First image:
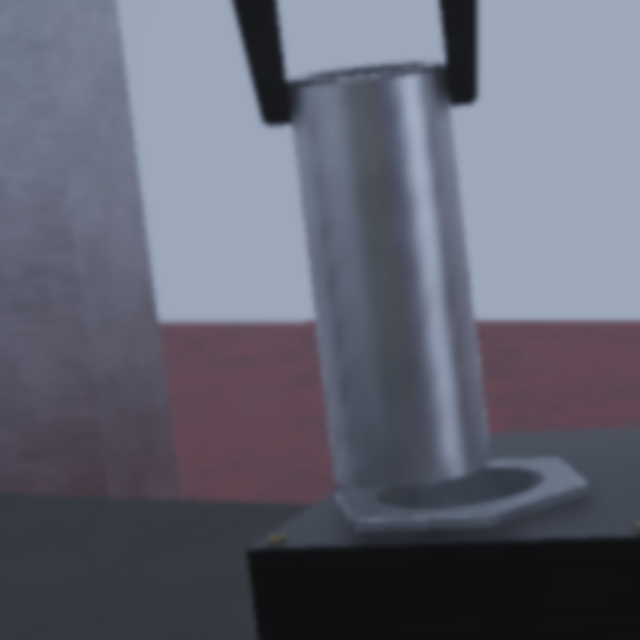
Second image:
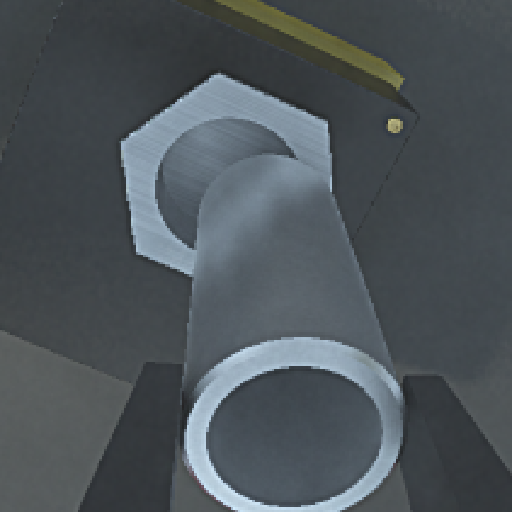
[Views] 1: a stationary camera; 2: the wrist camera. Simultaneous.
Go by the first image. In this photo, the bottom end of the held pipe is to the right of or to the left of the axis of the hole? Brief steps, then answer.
Tip at (413, 468), hole at (460, 487)
Gap along the axis ≈ 4.6 mm
Pushed straight in, it lands at (415, 487)
Its miss has a component of 45.3 px to the left
Scale that way ≈ 4.17 px/mm
Offset = 45.3 / 4.17 = 10.9 mm
So: Left

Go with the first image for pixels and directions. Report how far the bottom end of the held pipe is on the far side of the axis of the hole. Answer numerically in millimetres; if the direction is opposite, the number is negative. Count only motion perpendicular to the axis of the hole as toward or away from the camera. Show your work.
The first image: tip at (413, 468), hole at (460, 487)
The second image: tip at (268, 221), hole at (229, 190)
Let g be the gap along the axis, d the offset away from the first image's camera, and s the offset to the right in the first image
s ≈ -10.8 mm
In the first image it looks 5.9 mm out along the axis: 0.98 g + 0.22 d = 5.9
In the second image it looks 8.6 mm out along the axis: 0.33 g + 0.94 d - 0.06 s = 8.6
Solving: g = 4.5 mm, d = 6.9 mm
So: +6.9
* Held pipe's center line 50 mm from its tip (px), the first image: (389, 265)
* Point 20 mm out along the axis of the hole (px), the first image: (451, 406)
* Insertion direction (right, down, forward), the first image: [0.10, 0.99, 0.14]
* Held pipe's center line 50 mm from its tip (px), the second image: (279, 308)
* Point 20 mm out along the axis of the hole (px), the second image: (229, 217)
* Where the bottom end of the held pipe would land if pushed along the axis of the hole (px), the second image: (267, 215)

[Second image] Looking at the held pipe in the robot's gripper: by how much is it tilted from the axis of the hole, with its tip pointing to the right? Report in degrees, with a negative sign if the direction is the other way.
0
